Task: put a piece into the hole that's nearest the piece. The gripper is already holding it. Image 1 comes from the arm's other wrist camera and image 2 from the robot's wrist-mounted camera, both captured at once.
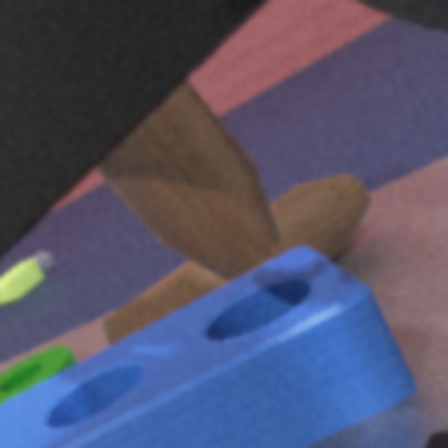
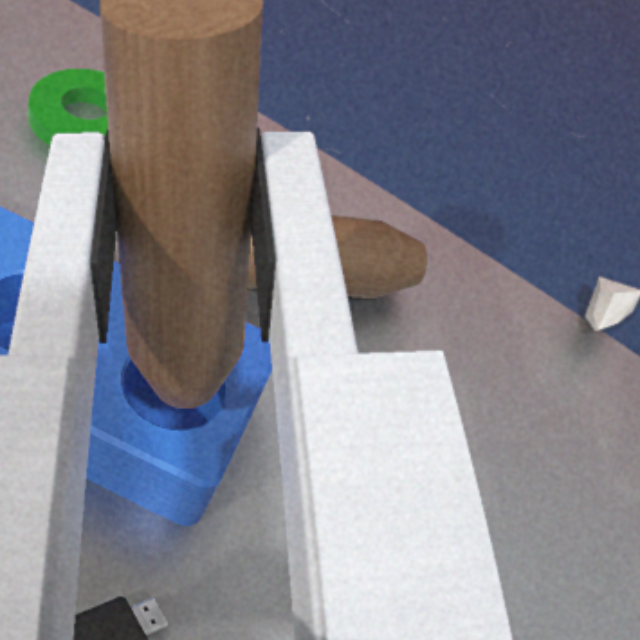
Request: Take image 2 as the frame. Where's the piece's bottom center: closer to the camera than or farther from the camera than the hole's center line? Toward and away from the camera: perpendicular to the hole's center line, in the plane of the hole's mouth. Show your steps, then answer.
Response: Image 2: bottom at (186, 382), hole at (175, 382)
Image 1: bottom at (251, 255), hole at (255, 307)
Let g be the gap along the axis, d the offset away from image 2's camera, and s the offset to the right in image 2
s ≈ 2.4 mm
In image 2 it looks 0.8 mm out along the axis: 0.57 g + 0.82 d - 0.01 s = 0.8
In image 1 it looks 10.5 mm out along the axis: 0.95 g + 0.31 d + 0.07 s = 10.5
Solving: g = 13.6 mm, d = -8.5 mm
Answer: closer
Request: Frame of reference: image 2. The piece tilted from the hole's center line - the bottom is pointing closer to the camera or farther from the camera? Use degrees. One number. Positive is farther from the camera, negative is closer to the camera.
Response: -1
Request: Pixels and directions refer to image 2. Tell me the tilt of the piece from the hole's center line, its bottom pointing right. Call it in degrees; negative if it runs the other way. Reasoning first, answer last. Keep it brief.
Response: Bottom at (186, 382)
50 mm back along its center line: (184, 221)
If it were straight, that would be at (235, 239)
The difference has a component of 54.5 px left
At about 5.23 px/mm, that's 54.5 / 5.23 = 10.4 mm
Its rear end leans asin(10.4 / 50) = 12° that way, so its bottom points right
Answer: 12
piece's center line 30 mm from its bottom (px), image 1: (163, 151)
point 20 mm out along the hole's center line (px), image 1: (217, 233)
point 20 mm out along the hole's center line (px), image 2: (190, 337)
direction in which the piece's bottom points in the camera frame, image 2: [0.01, 0.78, 0.63]
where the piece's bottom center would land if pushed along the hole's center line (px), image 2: (175, 412)
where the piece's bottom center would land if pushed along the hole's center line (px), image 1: (278, 308)
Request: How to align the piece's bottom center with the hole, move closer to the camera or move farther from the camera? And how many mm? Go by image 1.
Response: farther, 7.6 mm
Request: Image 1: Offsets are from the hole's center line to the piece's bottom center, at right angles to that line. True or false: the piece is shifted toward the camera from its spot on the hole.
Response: True
